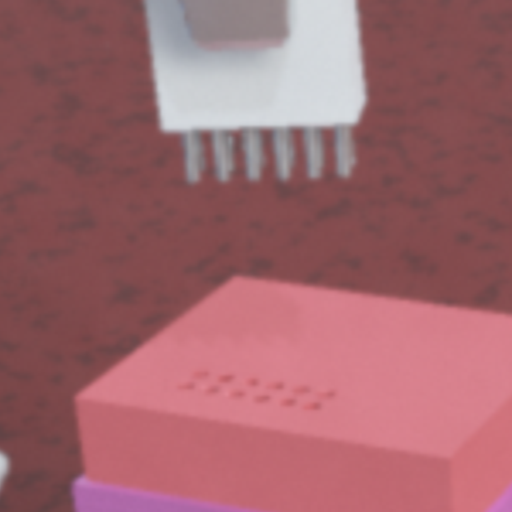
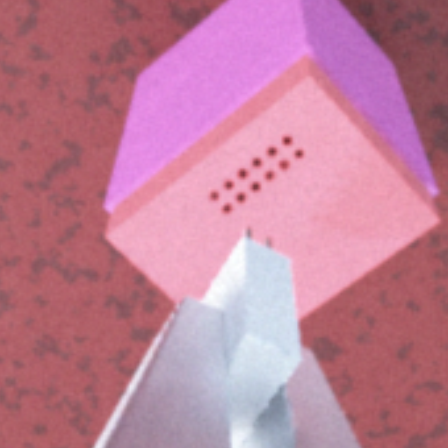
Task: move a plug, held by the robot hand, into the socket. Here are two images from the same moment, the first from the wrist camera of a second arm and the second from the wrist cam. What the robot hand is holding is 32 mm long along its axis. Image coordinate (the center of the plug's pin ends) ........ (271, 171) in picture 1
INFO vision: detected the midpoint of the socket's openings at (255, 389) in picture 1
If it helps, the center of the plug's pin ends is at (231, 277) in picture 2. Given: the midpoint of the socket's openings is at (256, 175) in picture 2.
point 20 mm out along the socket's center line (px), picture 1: (239, 237)
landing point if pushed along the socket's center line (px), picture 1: (293, 396)
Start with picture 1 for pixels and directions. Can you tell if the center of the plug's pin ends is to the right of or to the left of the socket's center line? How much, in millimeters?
4.4 mm right
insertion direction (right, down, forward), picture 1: [0.01, 0.90, 0.43]
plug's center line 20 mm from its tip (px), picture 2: (232, 353)
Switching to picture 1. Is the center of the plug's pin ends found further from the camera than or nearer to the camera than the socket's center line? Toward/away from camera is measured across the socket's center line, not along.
nearer
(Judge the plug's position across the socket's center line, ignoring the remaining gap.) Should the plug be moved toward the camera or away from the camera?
away from the camera
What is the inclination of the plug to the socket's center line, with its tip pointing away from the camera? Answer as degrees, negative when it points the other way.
-1
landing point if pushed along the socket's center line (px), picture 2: (234, 191)
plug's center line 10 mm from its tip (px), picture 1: (262, 89)
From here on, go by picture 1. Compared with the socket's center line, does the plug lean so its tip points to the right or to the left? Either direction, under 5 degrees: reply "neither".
neither
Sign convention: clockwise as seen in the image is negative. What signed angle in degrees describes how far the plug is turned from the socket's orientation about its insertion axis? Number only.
20
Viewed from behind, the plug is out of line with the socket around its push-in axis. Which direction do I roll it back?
Clockwise
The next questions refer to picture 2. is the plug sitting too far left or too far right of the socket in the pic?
too far left
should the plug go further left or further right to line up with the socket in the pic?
further right
